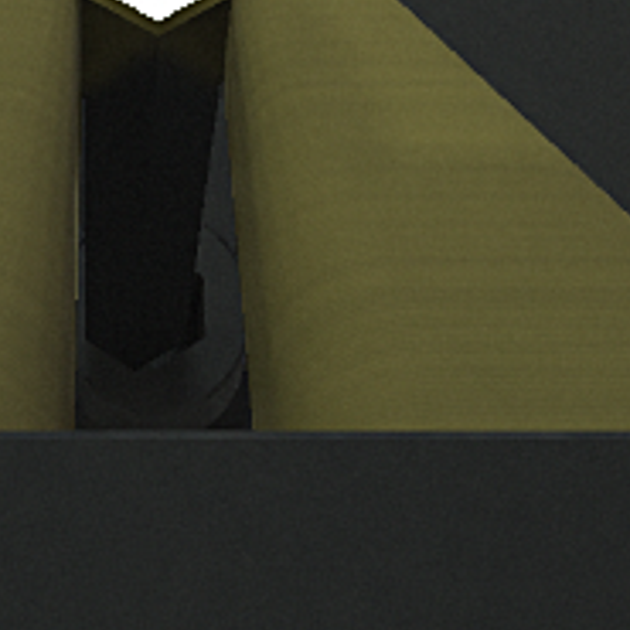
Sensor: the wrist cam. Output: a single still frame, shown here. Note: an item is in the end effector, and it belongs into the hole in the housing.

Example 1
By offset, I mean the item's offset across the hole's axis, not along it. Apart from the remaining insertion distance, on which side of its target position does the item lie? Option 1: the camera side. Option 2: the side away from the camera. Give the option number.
1
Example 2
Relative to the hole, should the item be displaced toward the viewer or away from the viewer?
Away from the viewer
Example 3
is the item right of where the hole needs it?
no
